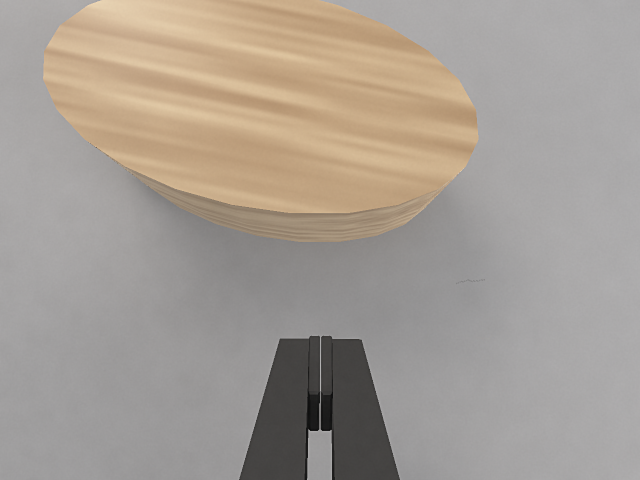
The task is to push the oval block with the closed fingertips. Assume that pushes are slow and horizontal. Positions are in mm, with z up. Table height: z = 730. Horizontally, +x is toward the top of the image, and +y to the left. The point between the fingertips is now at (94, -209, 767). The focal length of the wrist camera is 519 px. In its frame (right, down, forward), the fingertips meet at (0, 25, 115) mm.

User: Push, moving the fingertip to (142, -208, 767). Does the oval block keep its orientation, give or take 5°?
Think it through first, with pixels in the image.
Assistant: The push goes from (320, 354) to (318, 141).
In the image, it goes mostly up.
The center of mass is at (268, 130). Projected to the push's height, it's at (262, 109).
The push's line passes right of the center of mass.
Pushing up, right of the center of mass, turns it counterclockwise.
Answer: No.
